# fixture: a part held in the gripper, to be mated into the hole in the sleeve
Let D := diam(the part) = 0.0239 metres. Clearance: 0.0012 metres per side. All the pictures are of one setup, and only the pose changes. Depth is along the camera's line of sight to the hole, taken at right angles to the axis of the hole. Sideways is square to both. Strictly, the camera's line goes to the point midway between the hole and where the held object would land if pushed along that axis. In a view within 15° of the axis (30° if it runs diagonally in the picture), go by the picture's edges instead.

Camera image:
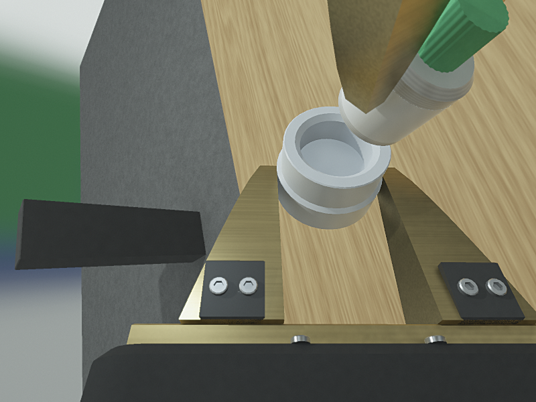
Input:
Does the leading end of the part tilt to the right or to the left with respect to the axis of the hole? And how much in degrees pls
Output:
Left, 18 degrees
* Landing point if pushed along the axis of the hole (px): (355, 151)
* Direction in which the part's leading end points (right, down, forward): [-0.25, 0.26, 0.93]
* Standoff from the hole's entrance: 18.1 mm

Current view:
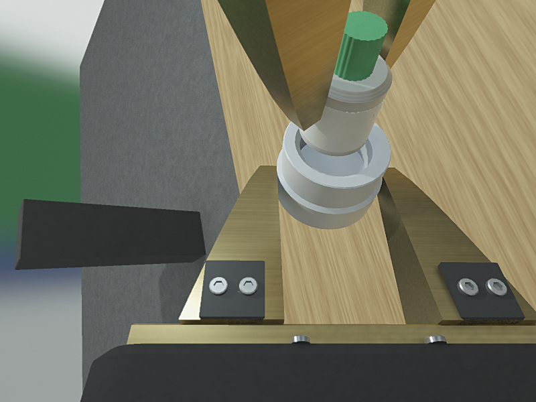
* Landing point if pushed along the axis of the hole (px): (330, 138)
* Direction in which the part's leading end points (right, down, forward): [-0.02, 0.48, 0.88]
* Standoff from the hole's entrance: 3.2 mm

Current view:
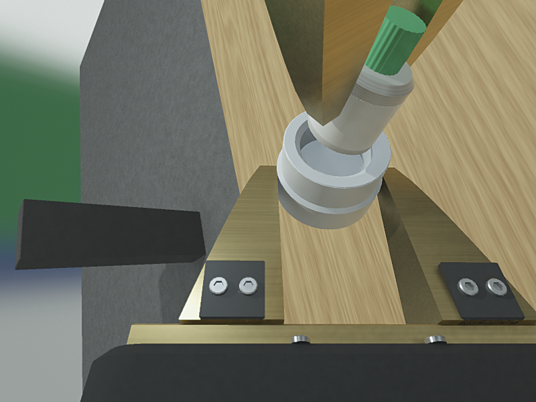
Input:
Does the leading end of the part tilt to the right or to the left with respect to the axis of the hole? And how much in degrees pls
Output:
Left, 11 degrees
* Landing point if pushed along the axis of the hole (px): (335, 141)
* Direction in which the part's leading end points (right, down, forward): [-0.24, 0.54, 0.80]
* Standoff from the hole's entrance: 4.8 mm

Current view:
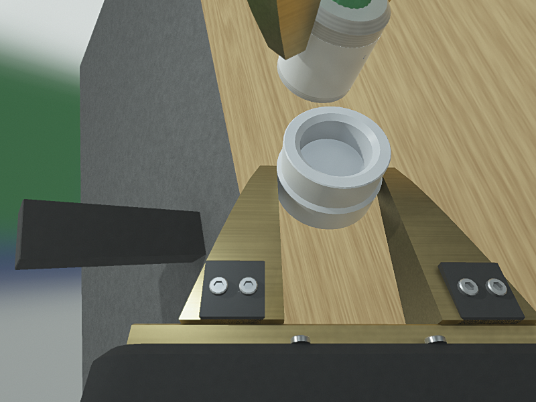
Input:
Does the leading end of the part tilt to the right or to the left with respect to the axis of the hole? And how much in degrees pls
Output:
Left, 10 degrees
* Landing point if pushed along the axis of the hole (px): (304, 126)
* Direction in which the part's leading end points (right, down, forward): [-0.17, 0.39, 0.91]
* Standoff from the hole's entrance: 21.5 mm

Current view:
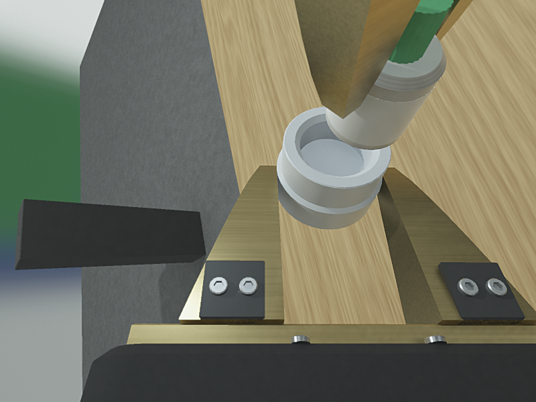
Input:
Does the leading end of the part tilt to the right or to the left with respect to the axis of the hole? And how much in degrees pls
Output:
Left, 3 degrees
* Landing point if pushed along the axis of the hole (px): (349, 154)
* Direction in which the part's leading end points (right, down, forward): [-0.03, 0.41, 0.91]
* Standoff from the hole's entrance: 16.2 mm

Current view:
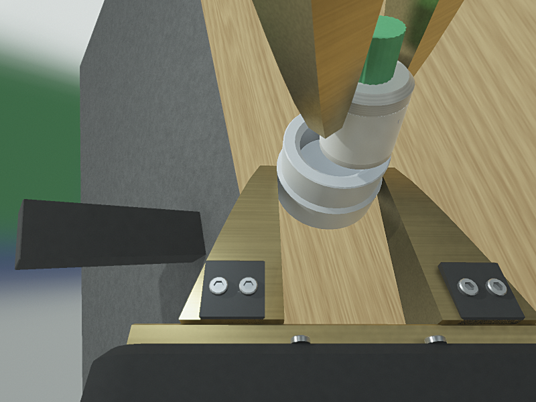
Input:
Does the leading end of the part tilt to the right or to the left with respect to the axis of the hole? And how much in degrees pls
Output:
Right, 7 degrees
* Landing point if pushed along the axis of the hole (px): (351, 155)
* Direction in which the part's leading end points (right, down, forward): [0.05, 0.61, 0.79]
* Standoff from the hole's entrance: 4.3 mm

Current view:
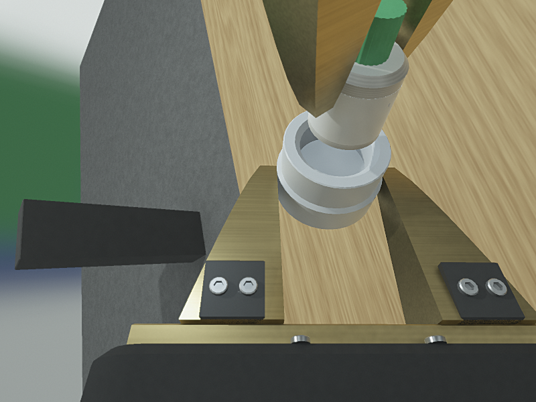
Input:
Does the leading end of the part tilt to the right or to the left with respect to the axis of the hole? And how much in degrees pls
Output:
0 degrees
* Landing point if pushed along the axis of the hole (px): (337, 143)
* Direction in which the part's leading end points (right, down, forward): [-0.03, 0.53, 0.85]
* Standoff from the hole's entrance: 8.2 mm

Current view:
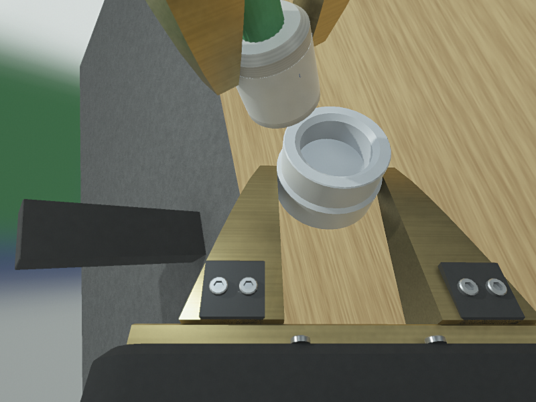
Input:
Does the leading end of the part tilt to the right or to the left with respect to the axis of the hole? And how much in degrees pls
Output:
Right, 15 degrees
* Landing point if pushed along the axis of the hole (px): (280, 134)
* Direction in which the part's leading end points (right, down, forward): [0.25, 0.44, 0.86]
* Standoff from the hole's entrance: 14.6 mm
